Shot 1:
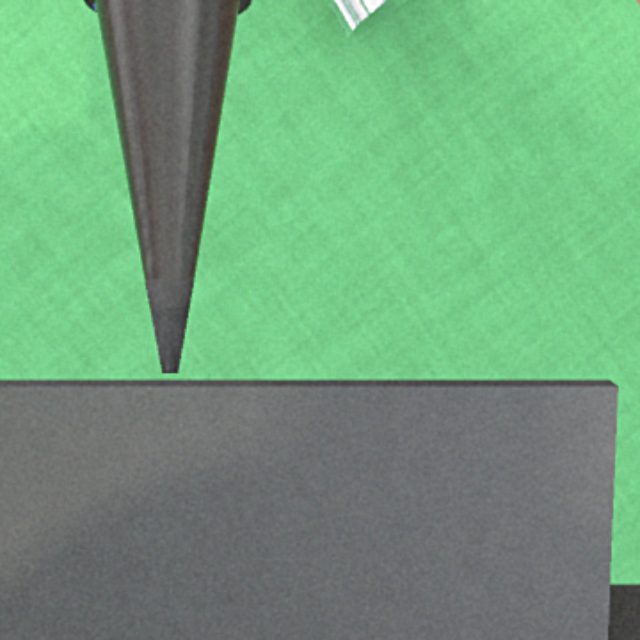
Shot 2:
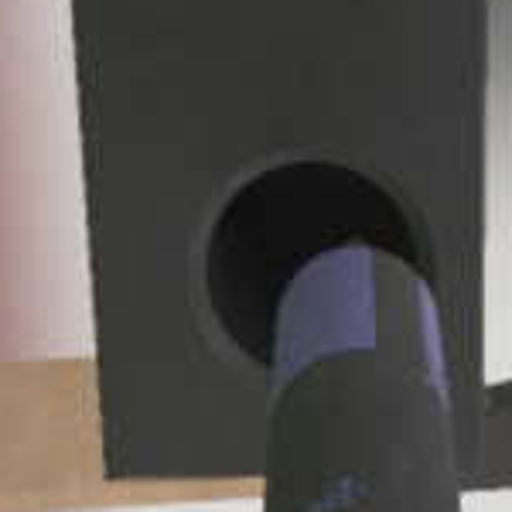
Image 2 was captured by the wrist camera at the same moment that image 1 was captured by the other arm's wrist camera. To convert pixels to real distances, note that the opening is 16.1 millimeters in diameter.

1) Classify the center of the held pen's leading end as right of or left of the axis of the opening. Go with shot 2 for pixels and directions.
Right
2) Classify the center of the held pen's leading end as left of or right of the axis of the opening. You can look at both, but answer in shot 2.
Right
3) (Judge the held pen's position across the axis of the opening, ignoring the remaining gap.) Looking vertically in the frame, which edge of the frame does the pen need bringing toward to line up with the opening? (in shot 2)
The bottom edge
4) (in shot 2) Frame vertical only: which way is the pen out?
Toward the top
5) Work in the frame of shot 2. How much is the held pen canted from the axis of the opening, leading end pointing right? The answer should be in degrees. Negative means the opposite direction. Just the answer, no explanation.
0
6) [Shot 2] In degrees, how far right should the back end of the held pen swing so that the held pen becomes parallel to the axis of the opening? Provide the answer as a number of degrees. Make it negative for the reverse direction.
0
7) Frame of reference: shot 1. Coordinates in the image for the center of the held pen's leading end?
(170, 373)
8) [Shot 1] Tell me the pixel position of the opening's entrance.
(136, 393)
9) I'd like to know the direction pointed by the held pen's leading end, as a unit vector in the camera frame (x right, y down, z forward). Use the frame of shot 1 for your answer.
[0.00, 0.99, 0.14]
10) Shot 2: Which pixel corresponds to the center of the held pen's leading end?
(354, 245)
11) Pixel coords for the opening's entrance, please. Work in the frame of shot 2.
(311, 276)
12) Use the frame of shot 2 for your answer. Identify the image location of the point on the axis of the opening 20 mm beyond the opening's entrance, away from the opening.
(307, 350)
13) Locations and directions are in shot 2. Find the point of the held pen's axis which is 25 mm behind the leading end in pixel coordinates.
(357, 338)
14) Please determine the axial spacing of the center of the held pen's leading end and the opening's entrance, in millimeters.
1
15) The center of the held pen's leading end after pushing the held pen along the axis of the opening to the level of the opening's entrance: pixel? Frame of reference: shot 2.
(354, 241)
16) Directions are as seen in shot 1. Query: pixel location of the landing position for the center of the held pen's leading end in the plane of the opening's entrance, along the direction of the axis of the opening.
(170, 390)
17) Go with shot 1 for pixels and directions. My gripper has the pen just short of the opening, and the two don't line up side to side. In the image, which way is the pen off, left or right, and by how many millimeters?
Right, 2 mm
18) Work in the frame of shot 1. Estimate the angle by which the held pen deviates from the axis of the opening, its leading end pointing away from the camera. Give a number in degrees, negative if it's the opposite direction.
0
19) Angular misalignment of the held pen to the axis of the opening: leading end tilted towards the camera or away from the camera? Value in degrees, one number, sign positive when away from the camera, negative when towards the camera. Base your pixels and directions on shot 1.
0
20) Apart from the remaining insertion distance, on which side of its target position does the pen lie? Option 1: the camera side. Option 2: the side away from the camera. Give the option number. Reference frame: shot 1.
1
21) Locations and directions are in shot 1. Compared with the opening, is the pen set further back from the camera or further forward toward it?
Further forward
